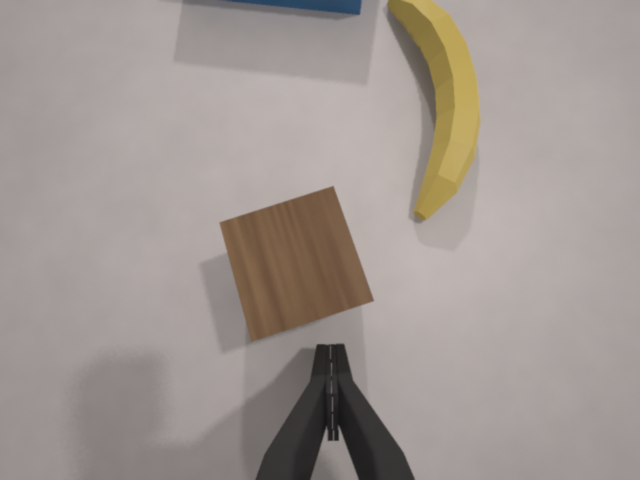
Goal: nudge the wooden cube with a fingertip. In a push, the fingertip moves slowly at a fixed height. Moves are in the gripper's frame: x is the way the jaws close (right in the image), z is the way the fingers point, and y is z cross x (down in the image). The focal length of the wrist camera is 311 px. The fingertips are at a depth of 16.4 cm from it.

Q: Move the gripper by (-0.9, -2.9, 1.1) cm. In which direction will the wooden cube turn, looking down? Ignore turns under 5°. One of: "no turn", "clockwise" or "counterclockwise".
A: no turn
